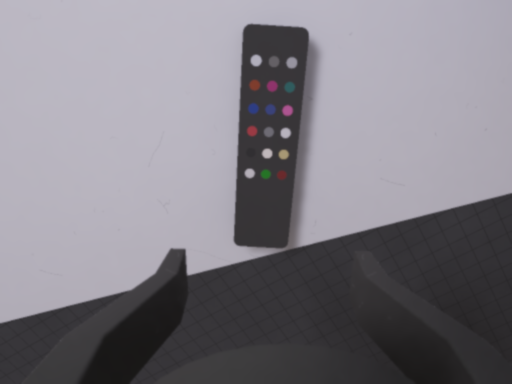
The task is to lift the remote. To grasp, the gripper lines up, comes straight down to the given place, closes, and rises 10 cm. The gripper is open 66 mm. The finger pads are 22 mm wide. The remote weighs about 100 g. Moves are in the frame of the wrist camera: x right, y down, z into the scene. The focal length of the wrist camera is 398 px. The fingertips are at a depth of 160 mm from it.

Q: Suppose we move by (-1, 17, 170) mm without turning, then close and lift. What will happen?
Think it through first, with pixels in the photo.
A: Open fingertips: (222, 251) and (301, 252)
Their height above the table: 10 mm
Way in: clear.
The fingers overlap it by 7 mm from their tips.
They meet a corner or a slope.
That's too steep for friction to hold.
Answer: It slips out as the fingers close.
